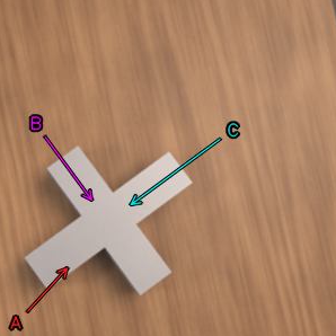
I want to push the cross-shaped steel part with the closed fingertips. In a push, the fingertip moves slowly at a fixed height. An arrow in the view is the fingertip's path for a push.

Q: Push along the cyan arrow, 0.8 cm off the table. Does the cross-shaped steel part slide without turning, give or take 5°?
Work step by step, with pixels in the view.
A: The push goes from (220, 139) to (131, 204).
In the view, it goes mostly left.
The center of mass is at (107, 220).
The push's line passes through the center of mass.
Pushing left, through the center of mass, slides it with almost no turn.
Answer: Yes
